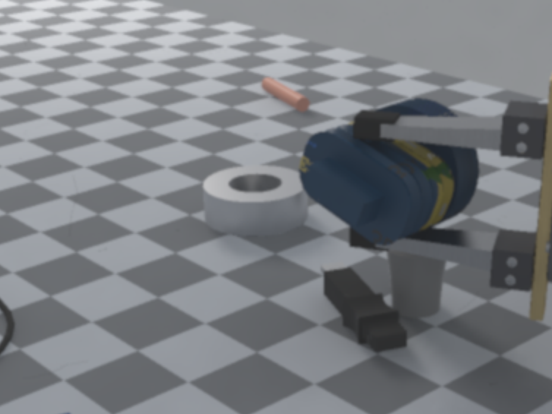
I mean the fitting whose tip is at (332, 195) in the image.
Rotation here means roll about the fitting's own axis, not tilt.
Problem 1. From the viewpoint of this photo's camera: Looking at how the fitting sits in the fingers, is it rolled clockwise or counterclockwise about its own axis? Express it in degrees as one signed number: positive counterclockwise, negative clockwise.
-19.3
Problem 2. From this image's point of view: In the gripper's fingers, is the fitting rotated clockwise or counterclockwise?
Clockwise
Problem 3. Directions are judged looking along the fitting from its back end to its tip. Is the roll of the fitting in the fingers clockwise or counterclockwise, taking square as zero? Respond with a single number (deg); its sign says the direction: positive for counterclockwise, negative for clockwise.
19.3
